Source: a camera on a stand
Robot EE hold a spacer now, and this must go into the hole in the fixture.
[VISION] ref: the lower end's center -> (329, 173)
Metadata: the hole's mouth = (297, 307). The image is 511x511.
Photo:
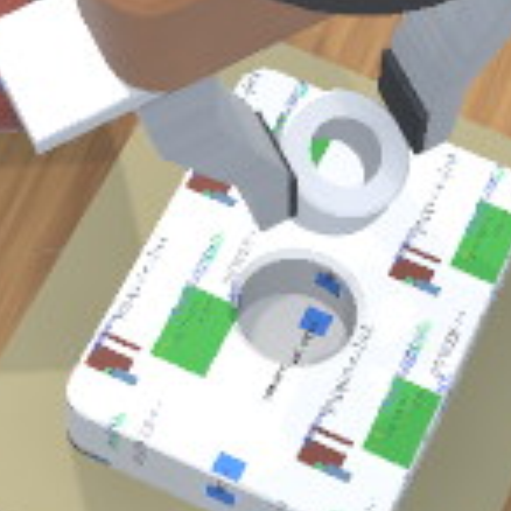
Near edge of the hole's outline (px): (287, 360)
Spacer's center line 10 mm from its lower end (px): (341, 158)
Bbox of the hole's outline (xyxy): [236, 254, 358, 361]
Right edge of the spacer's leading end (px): (391, 189)
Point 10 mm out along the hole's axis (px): (301, 287)
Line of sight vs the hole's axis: 29.0°
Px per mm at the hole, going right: 4.2
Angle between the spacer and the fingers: 14.0°
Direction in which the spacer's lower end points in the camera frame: [-0.24, 0.34, 0.91]
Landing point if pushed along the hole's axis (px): (303, 308)
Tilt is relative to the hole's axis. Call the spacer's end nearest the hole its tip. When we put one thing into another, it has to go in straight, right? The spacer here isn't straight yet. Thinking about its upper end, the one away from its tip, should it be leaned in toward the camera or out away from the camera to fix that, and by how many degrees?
Out away from the camera, 10.9 degrees.
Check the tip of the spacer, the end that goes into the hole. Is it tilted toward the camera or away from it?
Away from it
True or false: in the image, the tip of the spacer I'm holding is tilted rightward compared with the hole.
False
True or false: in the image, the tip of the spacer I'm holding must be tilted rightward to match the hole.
True
